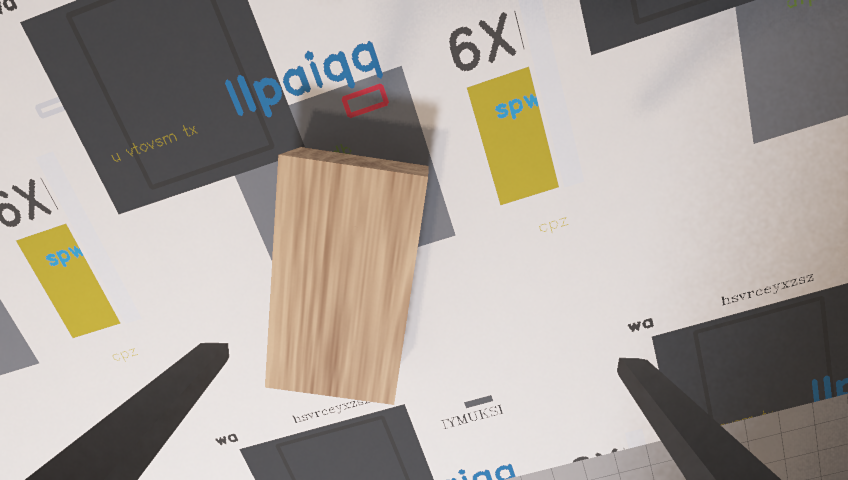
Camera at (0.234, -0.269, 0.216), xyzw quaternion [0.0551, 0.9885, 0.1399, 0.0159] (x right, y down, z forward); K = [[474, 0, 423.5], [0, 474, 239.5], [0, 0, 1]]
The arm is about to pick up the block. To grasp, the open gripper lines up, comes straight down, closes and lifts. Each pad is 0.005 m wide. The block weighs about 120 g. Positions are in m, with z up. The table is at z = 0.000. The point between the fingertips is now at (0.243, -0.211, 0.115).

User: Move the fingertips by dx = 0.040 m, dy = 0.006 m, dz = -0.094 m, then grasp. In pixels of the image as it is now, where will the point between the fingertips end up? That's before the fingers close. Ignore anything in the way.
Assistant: (336, 266)

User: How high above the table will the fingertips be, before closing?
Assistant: 0.022 m

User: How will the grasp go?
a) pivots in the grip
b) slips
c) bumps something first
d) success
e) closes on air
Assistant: d

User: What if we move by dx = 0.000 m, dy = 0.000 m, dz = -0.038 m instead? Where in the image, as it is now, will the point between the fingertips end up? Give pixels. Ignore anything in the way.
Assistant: (425, 294)
